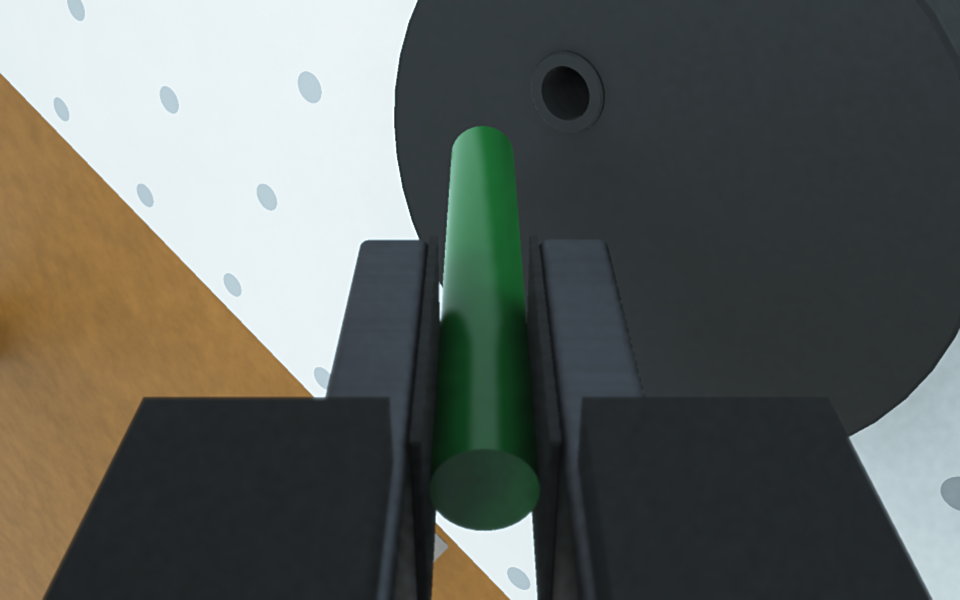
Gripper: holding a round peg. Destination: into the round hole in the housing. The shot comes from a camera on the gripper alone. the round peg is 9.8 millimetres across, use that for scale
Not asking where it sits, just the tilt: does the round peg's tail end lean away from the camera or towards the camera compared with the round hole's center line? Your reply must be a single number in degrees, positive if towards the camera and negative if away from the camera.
29

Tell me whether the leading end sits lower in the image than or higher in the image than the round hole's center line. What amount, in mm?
lower, 2.3 mm

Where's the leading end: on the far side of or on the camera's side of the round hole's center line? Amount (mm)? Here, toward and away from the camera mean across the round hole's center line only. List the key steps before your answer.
Leading end at (482, 155), round hole at (565, 93)
Gap along the axis ≈ 32.0 mm
Pushed straight in, it lands at (581, 98)
Its miss has a component of 12.5 px towards the camera
Scale that way ≈ 4.6 px/mm
Offset = 12.5 / 4.6 = 2.7 mm
Answer: camera's side, 2.7 mm

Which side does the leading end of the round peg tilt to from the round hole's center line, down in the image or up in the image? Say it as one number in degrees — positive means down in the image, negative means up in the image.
-20

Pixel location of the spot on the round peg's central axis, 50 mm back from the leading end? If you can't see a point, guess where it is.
(483, 329)

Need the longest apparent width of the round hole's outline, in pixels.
56 px

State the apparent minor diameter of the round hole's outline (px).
46 px

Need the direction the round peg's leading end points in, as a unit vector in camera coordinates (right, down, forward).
[0.00, -0.52, 0.85]

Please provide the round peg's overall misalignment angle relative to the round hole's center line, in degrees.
35°
